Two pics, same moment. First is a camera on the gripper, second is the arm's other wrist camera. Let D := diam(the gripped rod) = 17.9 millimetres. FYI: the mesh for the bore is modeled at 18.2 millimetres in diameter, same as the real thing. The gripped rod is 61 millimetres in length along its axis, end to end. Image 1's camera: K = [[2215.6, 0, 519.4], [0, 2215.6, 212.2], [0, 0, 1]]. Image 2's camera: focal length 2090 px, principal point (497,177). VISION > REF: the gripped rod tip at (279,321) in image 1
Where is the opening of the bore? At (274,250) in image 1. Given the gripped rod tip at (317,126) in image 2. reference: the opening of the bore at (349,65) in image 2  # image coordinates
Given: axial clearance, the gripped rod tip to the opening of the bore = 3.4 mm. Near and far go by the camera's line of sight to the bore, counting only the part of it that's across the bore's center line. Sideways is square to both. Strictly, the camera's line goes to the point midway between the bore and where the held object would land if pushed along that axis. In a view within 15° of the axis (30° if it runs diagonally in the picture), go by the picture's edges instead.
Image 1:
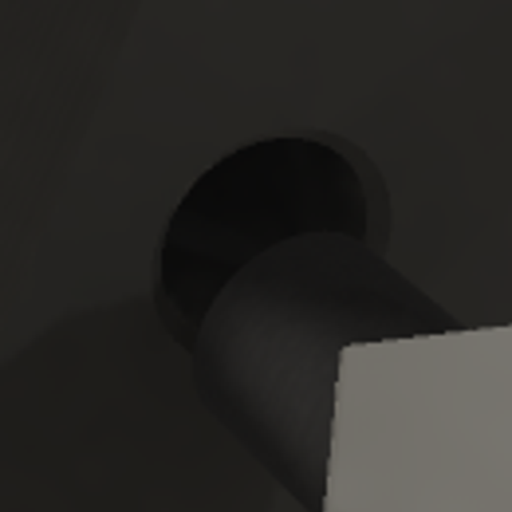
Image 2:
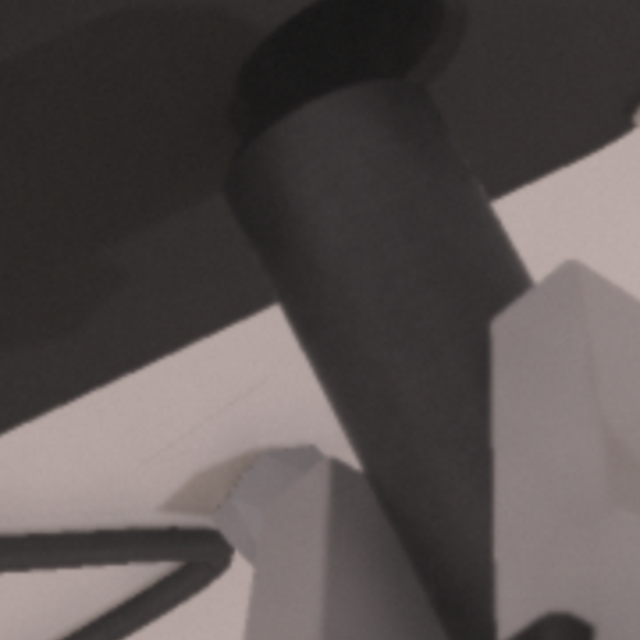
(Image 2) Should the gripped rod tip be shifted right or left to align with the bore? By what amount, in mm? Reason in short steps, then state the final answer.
Tip at (317,126), bore at (349,65)
Gap along the axis ≈ 3.4 mm
Pushed straight in, it lands at (299,93)
Its miss has a component of 58.0 px left
Scale that way ≈ 12.65 px/mm
Offset = 58.0 / 12.65 = 4.6 mm
Answer: 4.6 mm right

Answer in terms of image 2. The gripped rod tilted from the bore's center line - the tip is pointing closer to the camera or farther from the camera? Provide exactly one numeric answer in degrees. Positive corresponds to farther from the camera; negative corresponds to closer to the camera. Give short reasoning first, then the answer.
If it were straight, the gripped rod would be seen about 60° from end-on
It's seen about 66° from end-on
Its rear end leans 66 - 60 = 6° farther from the camera, so its tip points closer to the camera
Answer: -6

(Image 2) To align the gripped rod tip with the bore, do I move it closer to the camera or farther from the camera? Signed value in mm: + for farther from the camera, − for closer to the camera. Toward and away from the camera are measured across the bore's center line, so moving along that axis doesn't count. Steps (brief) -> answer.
Image 2: tip at (317,126), bore at (349,65)
Image 1: tip at (279,321), bore at (274,250)
Let g be the gap along the axis, d the offset away from image 2's camera, and s the offset to the right in image 2
s ≈ -4.6 mm
In image 2 it looks 2.9 mm out along the axis: 0.86 g + 0.51 d + 0.01 s = 2.9
In image 1 it looks 3.7 mm across the axis (down is positive): -0.58 d - 0.82 s = 3.7
Solving: g = 3.4 mm, d = 0.1 mm
Answer: -0.1
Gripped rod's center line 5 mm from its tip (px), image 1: (313,351)
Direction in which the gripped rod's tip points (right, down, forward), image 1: [-0.60, -0.45, 0.66]
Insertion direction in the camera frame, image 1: [-0.53, -0.43, 0.73]
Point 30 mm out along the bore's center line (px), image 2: (525,373)
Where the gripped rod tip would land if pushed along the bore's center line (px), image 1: (260,301)

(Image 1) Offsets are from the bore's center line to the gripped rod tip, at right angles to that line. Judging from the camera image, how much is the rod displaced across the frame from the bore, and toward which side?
3.7 mm toward the left

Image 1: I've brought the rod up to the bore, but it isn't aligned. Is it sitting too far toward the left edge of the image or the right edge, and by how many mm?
The left edge, 3.7 mm
